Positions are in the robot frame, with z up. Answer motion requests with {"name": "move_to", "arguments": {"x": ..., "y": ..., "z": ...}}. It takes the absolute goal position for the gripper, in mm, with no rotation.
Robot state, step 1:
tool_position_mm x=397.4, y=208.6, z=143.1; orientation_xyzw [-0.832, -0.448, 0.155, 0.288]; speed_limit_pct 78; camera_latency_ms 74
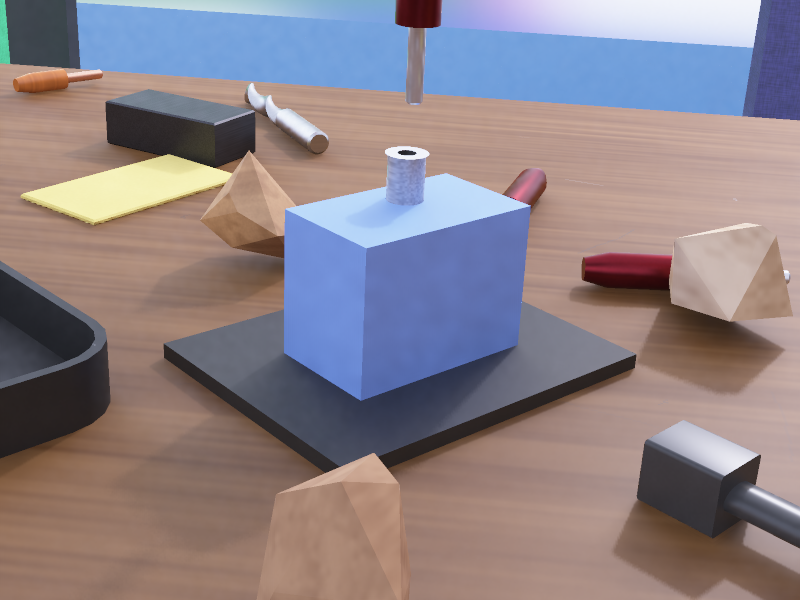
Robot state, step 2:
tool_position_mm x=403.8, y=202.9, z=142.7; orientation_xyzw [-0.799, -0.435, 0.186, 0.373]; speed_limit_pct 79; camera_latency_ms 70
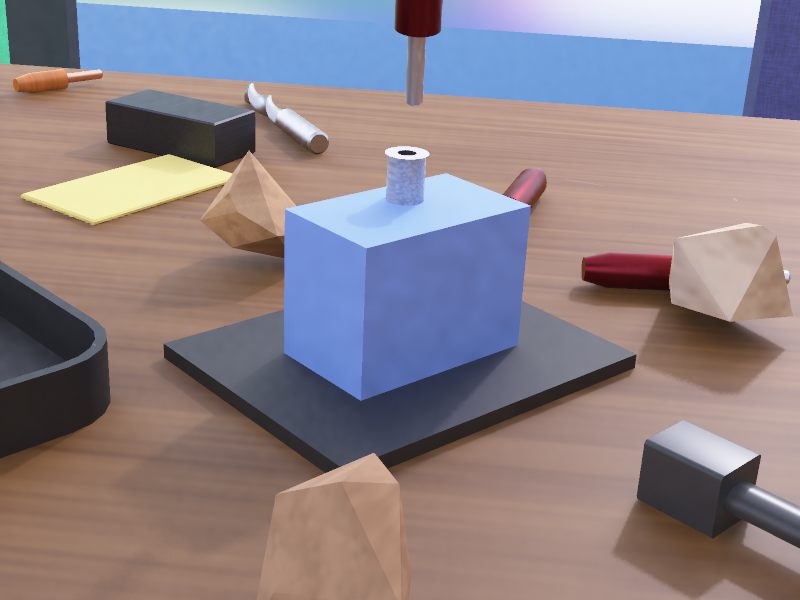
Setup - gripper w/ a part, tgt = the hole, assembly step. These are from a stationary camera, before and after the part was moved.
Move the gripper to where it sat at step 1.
{"name": "move_to", "arguments": {"x": 397.4, "y": 208.6, "z": 143.1}}
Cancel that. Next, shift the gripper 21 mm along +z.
{"name": "move_to", "arguments": {"x": 403.8, "y": 202.9, "z": 163.7}}
